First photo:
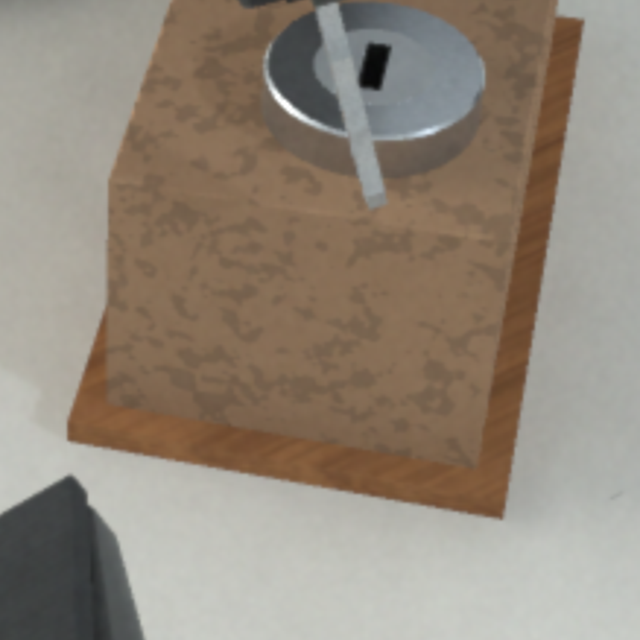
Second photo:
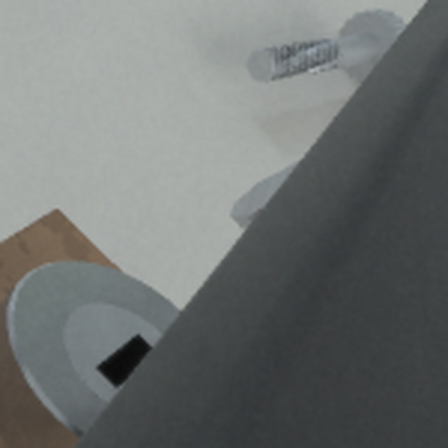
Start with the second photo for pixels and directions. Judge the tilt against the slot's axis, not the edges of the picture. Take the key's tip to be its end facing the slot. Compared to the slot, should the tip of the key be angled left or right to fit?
Right.

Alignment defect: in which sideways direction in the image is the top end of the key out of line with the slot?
Right

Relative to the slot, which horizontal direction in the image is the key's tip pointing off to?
Left

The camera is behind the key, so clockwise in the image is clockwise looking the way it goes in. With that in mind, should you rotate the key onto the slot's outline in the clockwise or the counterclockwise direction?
Rotate it in the clockwise direction.

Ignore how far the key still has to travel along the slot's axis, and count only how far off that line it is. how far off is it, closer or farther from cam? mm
farther, 26.8 mm

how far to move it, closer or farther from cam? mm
closer, 26.8 mm

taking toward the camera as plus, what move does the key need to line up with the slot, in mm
+26.8 mm
